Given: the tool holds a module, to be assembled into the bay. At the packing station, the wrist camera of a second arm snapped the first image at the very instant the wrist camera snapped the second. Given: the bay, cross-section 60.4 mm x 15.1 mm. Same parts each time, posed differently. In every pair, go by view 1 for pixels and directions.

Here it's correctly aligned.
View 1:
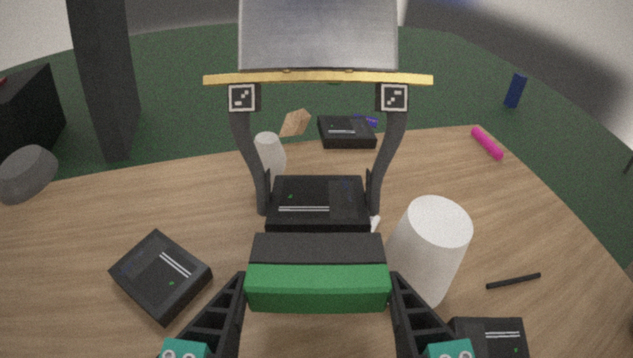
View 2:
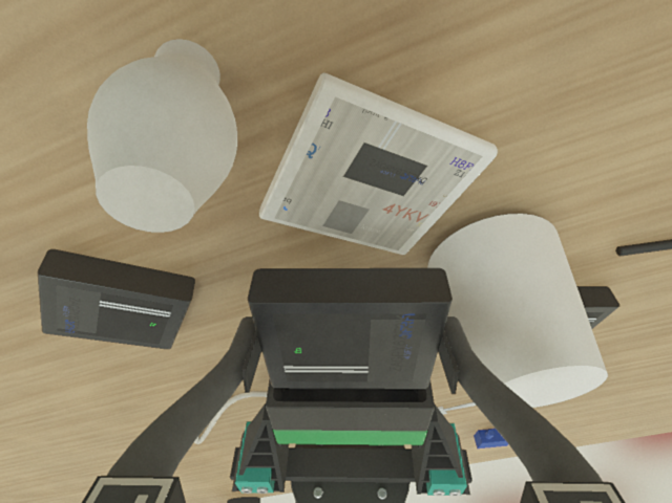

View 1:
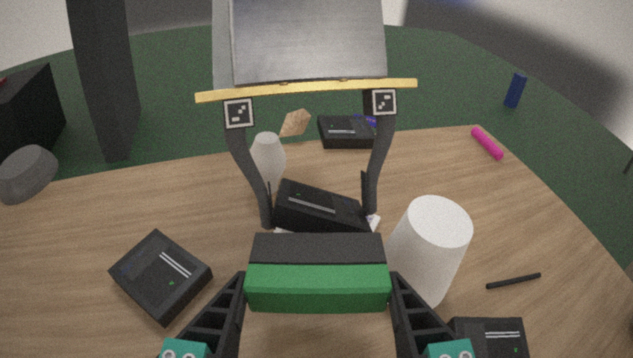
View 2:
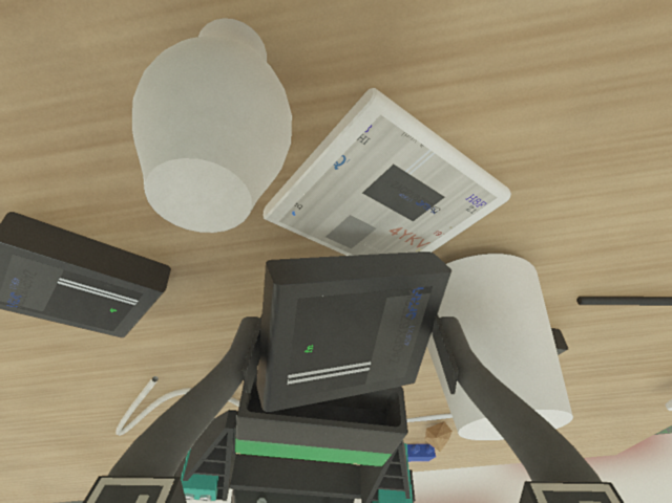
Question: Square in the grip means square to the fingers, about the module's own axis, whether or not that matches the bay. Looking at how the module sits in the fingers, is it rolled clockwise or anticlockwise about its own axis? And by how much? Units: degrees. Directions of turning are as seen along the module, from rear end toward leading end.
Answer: anticlockwise, 22°
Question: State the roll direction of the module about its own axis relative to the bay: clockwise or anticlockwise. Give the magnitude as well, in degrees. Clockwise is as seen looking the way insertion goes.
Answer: anticlockwise, 19°
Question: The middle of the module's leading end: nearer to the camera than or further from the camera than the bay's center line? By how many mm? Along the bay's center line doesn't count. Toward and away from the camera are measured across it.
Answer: further, 0.6 mm
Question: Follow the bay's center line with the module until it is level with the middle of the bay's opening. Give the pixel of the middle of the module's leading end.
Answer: x=322, y=246
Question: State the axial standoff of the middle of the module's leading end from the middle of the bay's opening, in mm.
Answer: 14.3 mm

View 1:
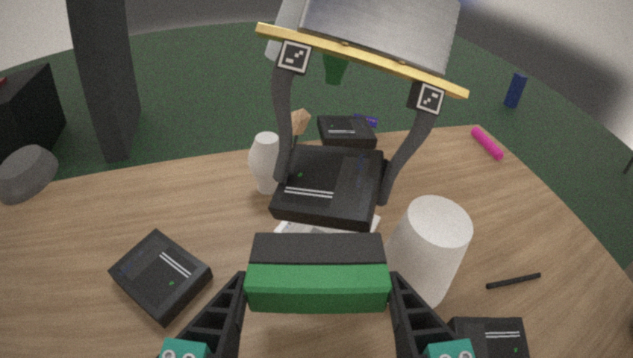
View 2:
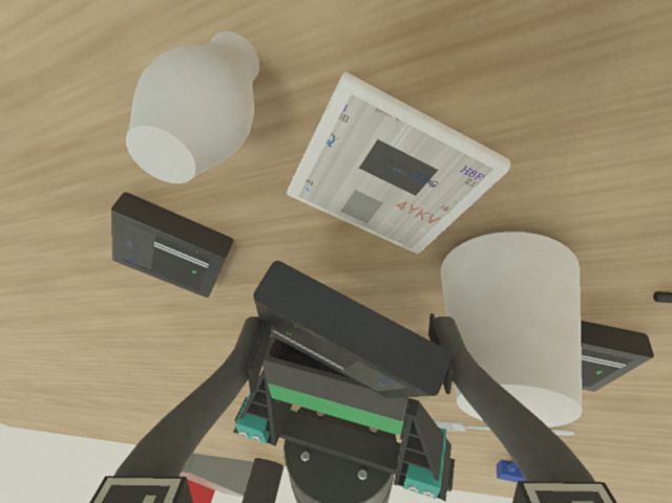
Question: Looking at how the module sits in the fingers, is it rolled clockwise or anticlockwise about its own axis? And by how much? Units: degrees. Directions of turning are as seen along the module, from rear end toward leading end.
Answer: clockwise, 27°
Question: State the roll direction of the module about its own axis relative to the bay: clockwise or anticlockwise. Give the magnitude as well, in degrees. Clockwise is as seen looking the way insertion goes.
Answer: clockwise, 9°
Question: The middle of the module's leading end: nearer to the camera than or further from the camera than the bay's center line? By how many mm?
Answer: nearer, 4.8 mm
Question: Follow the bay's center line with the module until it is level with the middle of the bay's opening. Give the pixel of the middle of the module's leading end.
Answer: x=317, y=239
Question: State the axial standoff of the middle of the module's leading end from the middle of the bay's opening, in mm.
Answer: 15.1 mm

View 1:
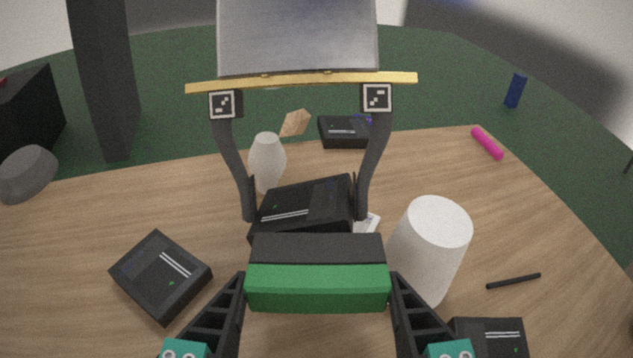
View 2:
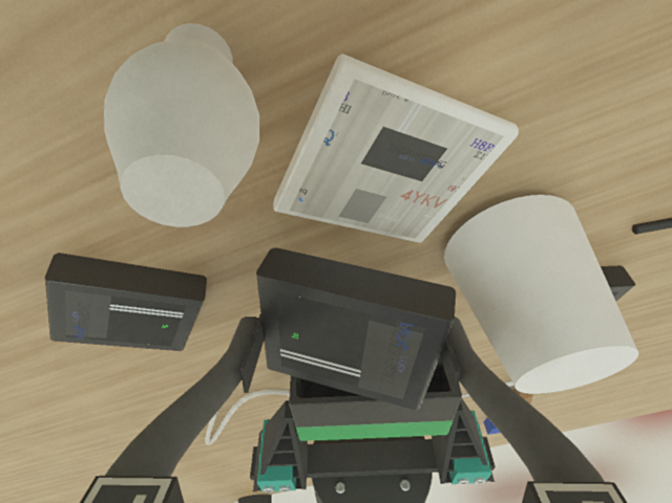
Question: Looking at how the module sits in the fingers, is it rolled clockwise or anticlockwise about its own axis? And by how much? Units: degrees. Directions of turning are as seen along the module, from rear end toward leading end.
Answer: clockwise, 14°
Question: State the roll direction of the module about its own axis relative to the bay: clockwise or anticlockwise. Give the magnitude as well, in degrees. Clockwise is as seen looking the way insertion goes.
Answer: clockwise, 17°
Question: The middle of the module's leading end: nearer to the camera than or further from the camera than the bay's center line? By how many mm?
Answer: nearer, 0.3 mm
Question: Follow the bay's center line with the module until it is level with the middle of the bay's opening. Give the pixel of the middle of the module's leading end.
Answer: x=296, y=244
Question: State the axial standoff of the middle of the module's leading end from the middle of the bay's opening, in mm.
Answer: 5.3 mm

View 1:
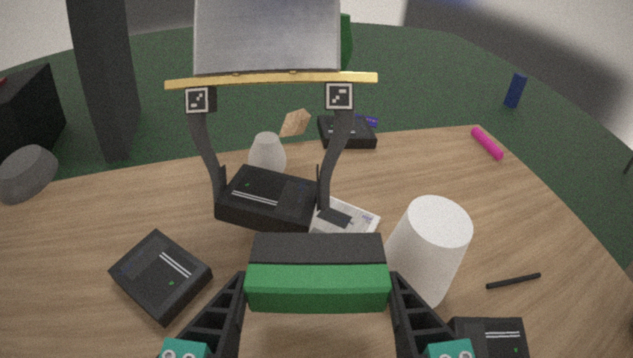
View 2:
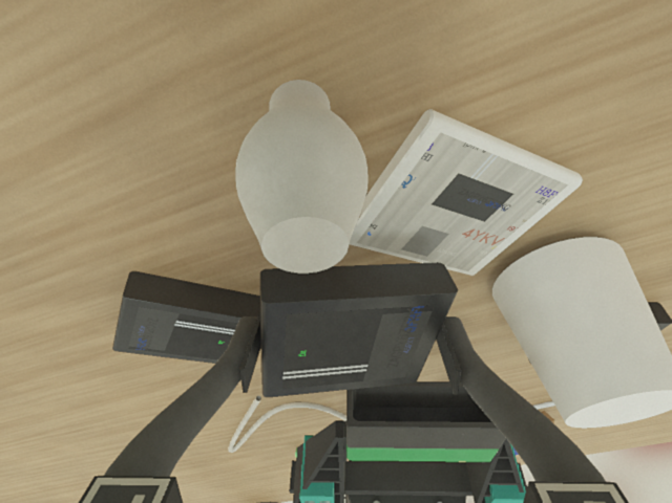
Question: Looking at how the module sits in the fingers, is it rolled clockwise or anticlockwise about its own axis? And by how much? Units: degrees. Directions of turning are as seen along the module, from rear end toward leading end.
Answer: anticlockwise, 11°
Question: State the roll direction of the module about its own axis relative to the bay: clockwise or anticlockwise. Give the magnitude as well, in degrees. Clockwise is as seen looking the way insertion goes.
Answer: anticlockwise, 11°
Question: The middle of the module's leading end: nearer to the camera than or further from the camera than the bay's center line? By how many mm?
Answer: further, 7.1 mm
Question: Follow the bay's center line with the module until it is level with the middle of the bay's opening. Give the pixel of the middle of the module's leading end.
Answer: x=253, y=247
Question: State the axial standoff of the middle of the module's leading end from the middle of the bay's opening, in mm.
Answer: 20.4 mm

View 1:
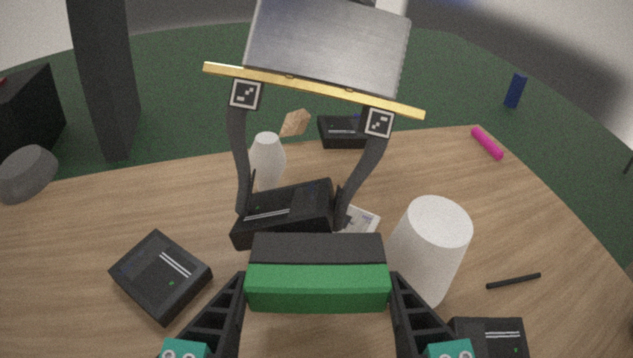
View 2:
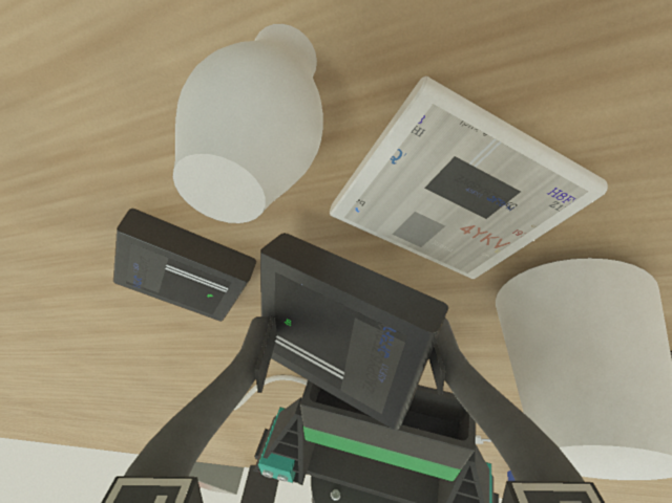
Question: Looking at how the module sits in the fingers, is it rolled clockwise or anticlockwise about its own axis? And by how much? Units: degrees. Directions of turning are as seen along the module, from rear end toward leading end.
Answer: clockwise, 29°
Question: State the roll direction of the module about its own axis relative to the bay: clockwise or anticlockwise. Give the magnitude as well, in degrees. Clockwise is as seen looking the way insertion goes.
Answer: clockwise, 15°
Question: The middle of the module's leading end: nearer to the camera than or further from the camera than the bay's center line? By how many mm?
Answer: further, 2.6 mm
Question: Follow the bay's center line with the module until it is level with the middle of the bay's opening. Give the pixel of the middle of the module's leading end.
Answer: x=276, y=246
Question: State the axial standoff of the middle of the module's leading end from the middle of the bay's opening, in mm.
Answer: 8.6 mm
